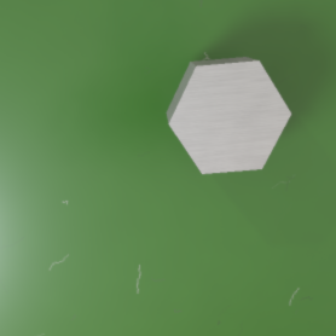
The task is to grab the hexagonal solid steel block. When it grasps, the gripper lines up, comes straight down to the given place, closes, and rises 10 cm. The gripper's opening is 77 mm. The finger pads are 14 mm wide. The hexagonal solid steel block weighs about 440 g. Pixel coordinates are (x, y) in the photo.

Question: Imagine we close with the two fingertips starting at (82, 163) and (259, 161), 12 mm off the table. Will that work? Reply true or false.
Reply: false
